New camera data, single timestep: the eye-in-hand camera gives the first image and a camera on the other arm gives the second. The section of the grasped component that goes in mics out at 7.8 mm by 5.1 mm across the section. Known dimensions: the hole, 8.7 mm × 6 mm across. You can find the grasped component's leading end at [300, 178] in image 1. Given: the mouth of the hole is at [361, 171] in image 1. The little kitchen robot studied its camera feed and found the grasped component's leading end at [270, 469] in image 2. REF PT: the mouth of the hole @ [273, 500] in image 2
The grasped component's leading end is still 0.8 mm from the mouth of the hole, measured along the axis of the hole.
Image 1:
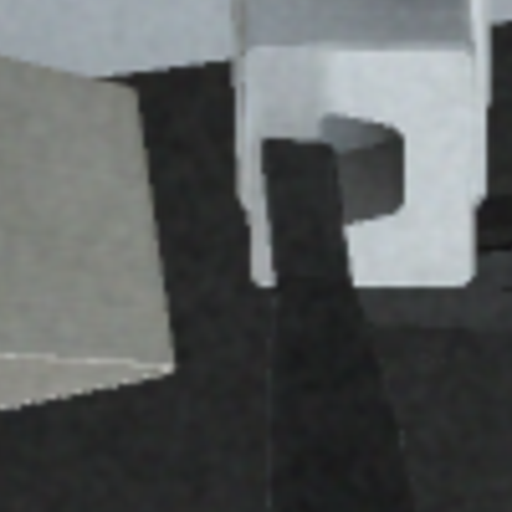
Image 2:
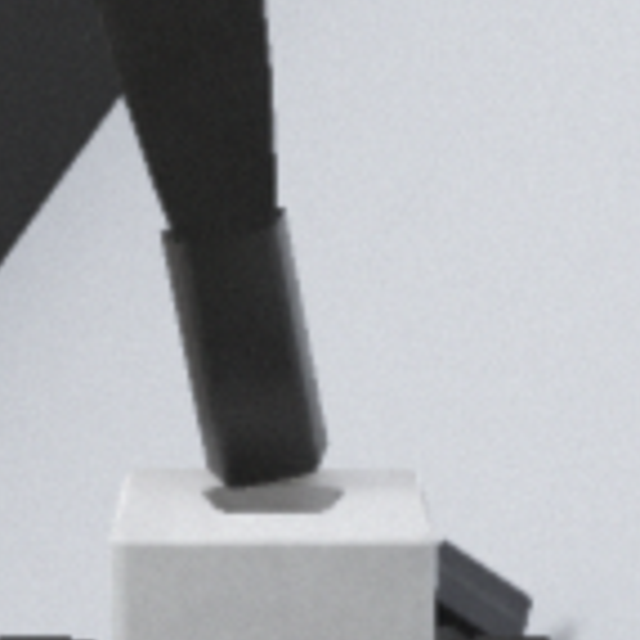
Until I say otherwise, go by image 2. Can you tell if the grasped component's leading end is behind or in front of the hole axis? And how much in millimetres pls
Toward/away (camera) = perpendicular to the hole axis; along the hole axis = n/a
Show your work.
Image 2: tip at [270, 469], hole at [273, 500]
Image 1: tip at [300, 178], hole at [361, 171]
Let g be the gap along the axis, d the offset away from image 2's camera, and s the offset to the right in image 2
s ≈ -0.1 mm
In image 2 it looks 1.9 mm out along the axis: 0.97 g + 0.26 d = 1.9
In image 1 it looks -4.2 mm across the axis (right is positive): -1.0 d - 0.01 s = -4.2
Solving: g = 0.8 mm, d = 4.2 mm
Answer: Behind, 4.2 mm
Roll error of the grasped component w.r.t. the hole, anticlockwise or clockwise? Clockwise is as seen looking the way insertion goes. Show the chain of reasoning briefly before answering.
Across its tip, its midline runs from [210, 481] to [331, 457]
Matched to the hole, that would run from [210, 480] to [331, 459]
So it's rolled about 4° anticlockwise
Answer: Anticlockwise
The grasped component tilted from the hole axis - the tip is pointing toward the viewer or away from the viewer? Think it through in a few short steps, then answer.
If it were straight, the grasped component would be seen about 76° from end-on
It's seen about 71° from end-on
Its tail end leans 76 - 71 = 5° toward the viewer, so its tip points away from the viewer
Answer: Away
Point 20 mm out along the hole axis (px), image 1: [361, 308]
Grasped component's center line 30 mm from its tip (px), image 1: [336, 469]
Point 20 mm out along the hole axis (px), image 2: [273, 164]
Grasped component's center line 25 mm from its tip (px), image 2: [194, 69]
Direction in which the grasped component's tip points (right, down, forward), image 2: [0.18, 0.94, 0.29]
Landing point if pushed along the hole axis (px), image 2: [270, 482]
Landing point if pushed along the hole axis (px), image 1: [300, 173]
